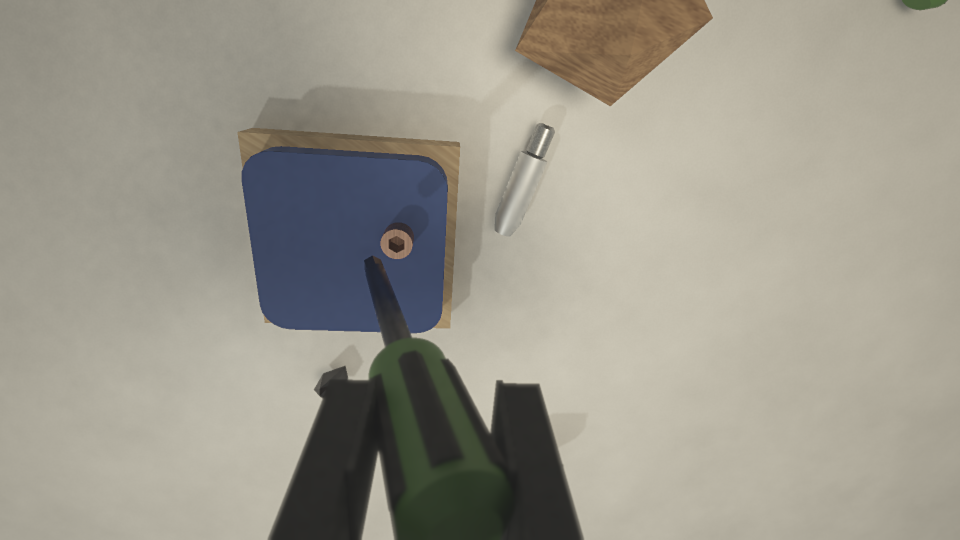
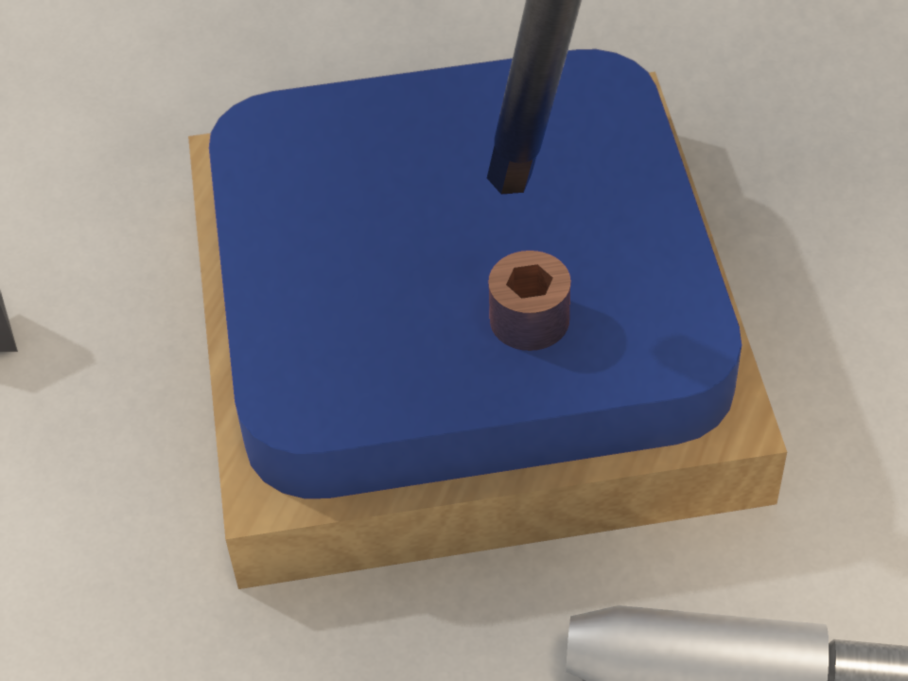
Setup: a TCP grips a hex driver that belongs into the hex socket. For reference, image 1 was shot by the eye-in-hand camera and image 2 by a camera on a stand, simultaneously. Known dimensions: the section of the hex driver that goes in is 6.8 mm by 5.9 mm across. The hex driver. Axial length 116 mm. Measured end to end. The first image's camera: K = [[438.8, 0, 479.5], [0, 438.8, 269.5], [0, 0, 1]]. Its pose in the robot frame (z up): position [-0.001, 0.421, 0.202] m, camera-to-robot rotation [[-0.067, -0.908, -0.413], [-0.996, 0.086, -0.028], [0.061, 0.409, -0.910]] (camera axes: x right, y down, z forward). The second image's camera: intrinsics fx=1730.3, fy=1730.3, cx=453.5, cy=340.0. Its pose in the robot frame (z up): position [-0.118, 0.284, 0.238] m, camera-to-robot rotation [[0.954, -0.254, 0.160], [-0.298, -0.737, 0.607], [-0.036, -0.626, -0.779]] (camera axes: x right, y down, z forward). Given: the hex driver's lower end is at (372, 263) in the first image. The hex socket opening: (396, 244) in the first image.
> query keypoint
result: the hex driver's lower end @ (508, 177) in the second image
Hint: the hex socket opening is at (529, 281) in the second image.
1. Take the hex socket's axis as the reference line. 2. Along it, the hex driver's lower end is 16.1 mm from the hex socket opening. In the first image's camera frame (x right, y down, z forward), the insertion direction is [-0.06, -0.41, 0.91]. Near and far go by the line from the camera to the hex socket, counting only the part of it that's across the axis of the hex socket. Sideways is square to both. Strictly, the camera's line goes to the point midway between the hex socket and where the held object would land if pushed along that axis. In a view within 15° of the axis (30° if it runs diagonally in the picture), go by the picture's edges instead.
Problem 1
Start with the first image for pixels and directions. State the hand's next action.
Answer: Swing the hex driver's back end 12 degrees left and 10 degrees away from the camera, pivoting on its tip. Shift the hex driver 6 mm right and 4 mm towards the camera. Then push it straight in.
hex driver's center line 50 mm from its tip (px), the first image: (391, 321)
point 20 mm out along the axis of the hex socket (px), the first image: (390, 264)
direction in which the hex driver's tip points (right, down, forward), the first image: [-0.32, -0.32, 0.89]
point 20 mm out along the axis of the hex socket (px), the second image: (529, 190)
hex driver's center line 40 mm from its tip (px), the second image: (548, 19)
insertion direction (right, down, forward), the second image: [0.04, 0.63, 0.78]
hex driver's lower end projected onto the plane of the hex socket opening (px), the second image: (510, 250)
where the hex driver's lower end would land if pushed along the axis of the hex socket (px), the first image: (379, 247)
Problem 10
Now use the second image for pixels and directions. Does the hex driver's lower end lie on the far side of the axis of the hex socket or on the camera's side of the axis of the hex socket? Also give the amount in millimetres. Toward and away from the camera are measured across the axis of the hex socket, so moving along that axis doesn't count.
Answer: far side, 6 mm
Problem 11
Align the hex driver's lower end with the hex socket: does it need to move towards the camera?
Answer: yes
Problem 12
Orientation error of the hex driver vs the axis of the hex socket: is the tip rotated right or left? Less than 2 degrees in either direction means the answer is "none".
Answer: left
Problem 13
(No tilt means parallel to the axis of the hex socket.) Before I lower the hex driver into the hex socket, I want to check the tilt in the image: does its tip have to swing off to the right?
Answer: Yes
